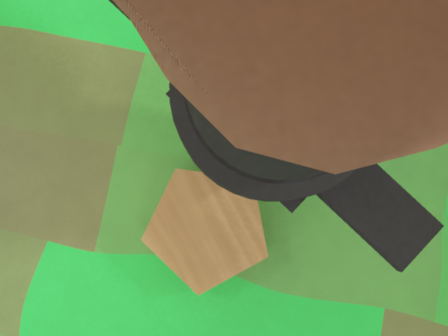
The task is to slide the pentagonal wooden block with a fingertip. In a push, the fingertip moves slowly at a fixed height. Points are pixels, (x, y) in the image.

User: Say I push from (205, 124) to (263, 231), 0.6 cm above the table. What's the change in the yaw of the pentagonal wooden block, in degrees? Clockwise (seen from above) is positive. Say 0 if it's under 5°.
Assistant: 40
